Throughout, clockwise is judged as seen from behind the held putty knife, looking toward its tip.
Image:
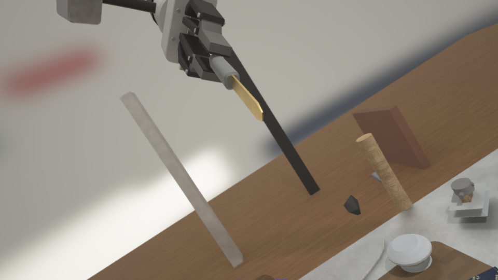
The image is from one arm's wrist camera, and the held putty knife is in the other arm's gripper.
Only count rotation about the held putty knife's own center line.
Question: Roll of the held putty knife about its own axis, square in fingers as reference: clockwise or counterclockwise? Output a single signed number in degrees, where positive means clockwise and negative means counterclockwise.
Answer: 22
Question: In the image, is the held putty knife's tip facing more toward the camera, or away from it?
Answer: Toward
